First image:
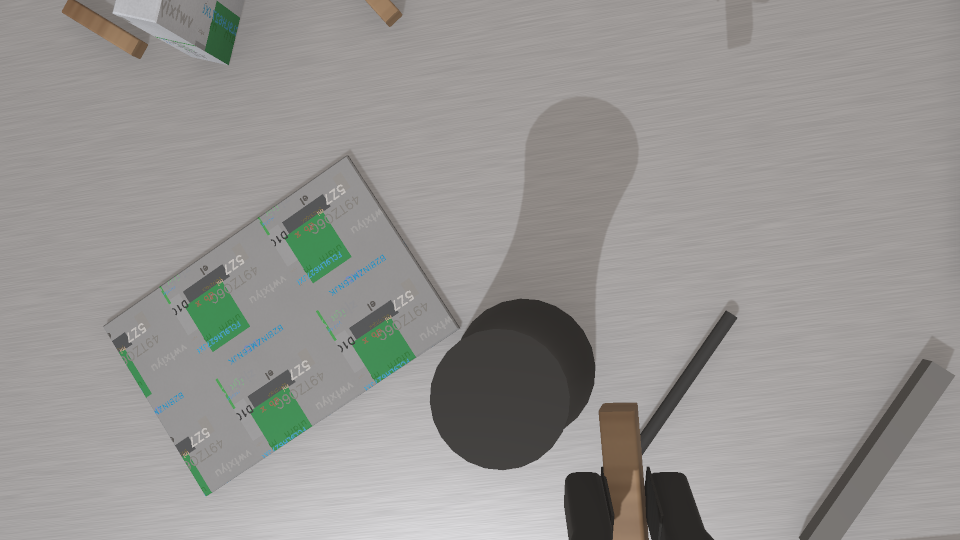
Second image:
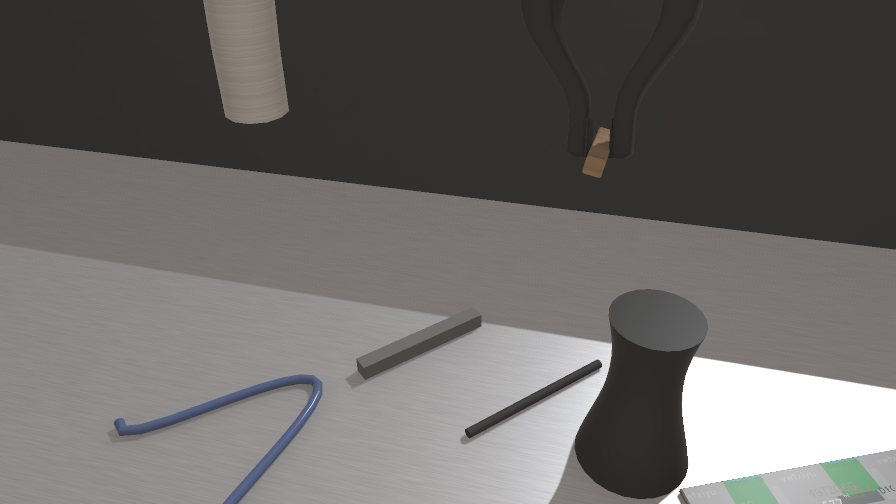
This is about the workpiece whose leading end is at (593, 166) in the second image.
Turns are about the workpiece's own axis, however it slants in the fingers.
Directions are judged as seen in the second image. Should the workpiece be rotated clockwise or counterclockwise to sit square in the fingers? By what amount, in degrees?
17 degrees counterclockwise
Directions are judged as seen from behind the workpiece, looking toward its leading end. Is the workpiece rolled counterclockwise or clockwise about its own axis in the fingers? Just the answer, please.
counterclockwise
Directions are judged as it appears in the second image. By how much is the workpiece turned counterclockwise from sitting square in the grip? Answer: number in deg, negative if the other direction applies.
-17
